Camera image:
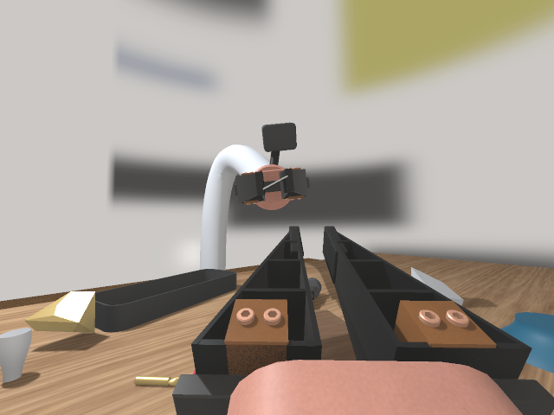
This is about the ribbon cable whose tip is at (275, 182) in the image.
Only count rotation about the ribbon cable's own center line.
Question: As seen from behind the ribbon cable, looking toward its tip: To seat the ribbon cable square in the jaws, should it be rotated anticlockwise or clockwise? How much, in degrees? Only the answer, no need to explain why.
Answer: 22 degrees anticlockwise

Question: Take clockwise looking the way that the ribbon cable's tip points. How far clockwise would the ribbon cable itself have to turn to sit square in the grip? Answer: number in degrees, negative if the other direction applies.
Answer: -22
